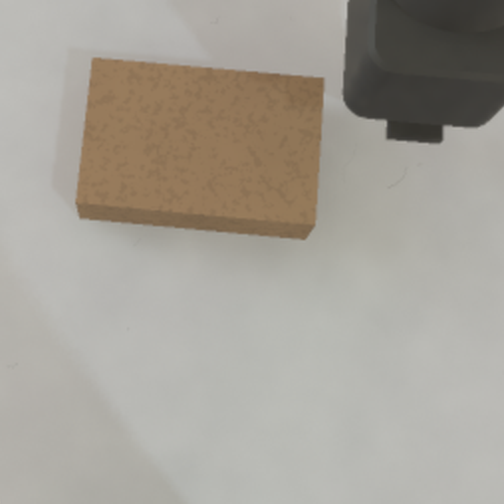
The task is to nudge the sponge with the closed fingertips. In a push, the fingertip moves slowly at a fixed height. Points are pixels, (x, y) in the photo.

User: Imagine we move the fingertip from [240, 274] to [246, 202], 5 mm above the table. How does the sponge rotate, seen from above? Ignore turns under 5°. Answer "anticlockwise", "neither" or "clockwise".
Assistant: anticlockwise
